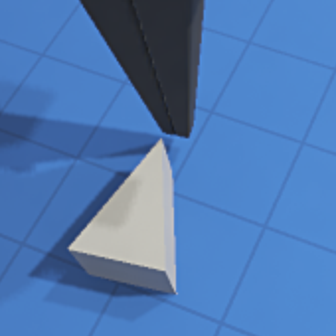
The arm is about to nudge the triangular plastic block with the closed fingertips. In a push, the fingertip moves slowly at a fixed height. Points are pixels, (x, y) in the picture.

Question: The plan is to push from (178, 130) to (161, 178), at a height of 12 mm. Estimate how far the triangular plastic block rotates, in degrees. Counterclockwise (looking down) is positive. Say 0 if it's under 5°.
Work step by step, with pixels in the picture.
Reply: In the picture, it goes mostly down.
The center of mass is at (139, 231).
The push's line passes through the center of mass.
Pushing down, through the center of mass, slides it with almost no turn.
Answer: 0
